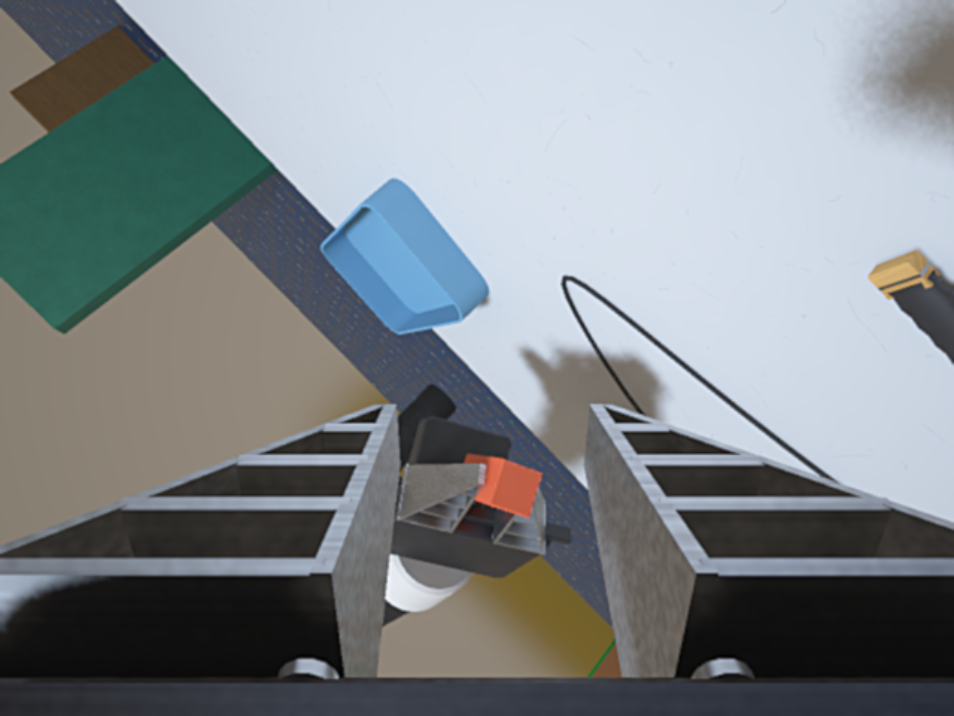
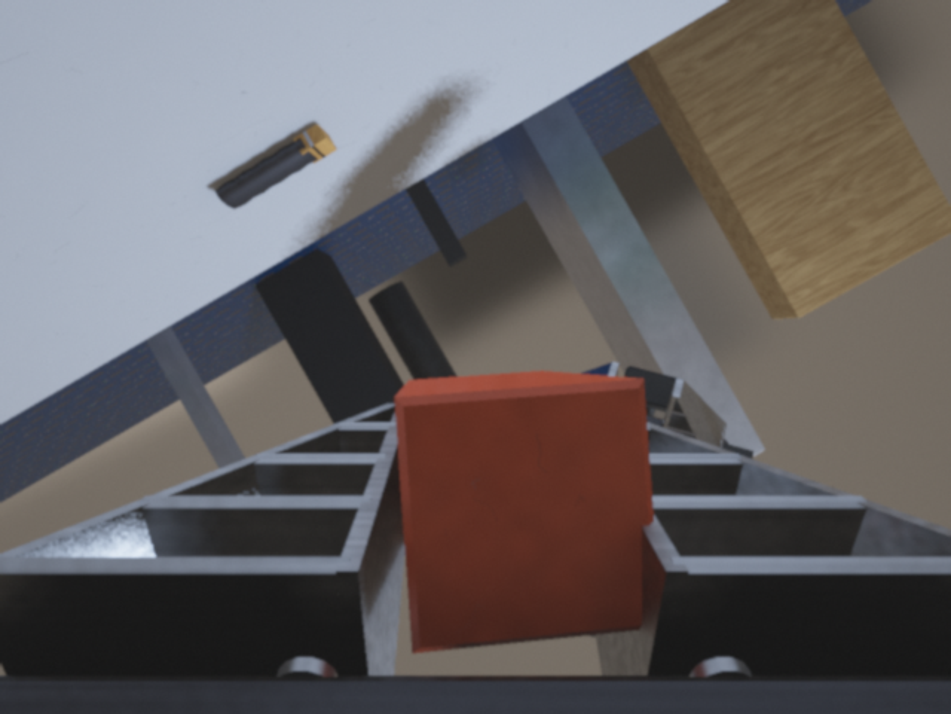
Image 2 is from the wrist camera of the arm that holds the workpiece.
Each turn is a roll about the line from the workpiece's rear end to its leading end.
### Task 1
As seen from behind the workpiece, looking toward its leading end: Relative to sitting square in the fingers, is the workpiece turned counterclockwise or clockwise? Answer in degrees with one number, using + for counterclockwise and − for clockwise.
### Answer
4

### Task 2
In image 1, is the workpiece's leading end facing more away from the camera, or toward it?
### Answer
Toward

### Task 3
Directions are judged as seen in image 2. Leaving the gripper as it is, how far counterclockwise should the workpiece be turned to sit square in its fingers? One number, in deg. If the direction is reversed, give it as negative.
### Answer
-4

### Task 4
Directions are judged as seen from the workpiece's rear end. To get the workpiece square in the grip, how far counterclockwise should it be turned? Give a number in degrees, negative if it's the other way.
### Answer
-4
